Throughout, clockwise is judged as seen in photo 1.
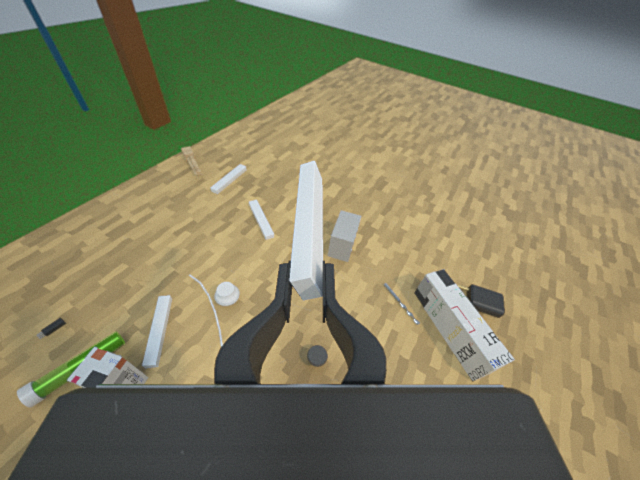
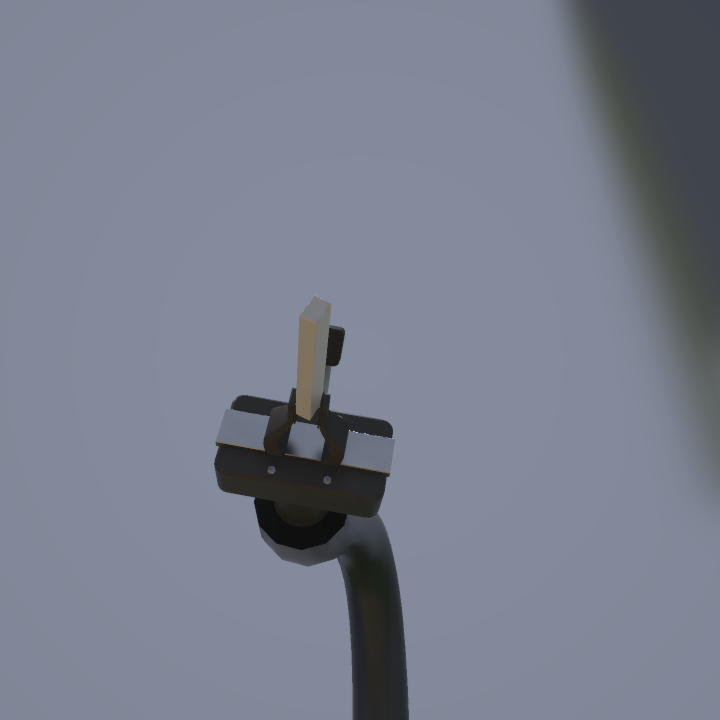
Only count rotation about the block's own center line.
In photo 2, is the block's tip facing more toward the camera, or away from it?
Toward
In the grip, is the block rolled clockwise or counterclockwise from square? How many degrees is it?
19° counterclockwise
